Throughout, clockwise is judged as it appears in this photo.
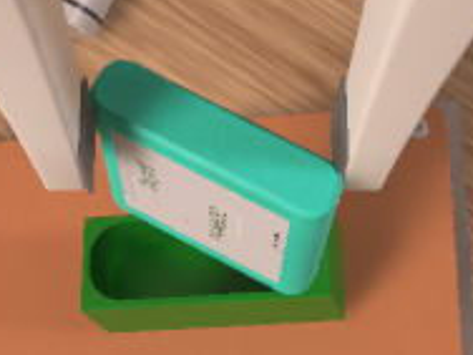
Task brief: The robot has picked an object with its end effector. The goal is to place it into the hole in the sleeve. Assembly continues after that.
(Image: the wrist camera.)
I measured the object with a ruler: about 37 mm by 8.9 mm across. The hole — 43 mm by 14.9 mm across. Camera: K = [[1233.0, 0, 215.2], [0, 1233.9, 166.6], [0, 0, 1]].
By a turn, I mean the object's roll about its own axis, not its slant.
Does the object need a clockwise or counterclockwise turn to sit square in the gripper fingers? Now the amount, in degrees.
counterclockwise, 28°
